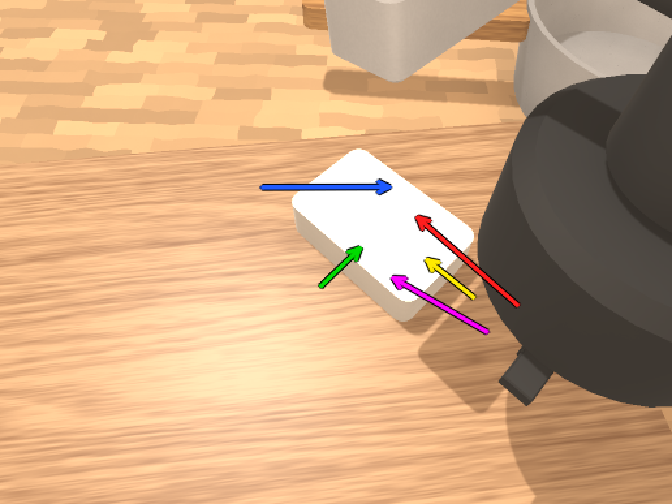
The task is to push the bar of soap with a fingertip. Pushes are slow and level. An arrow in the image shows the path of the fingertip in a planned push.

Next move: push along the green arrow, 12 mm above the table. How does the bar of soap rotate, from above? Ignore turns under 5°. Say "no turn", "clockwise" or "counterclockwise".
no turn
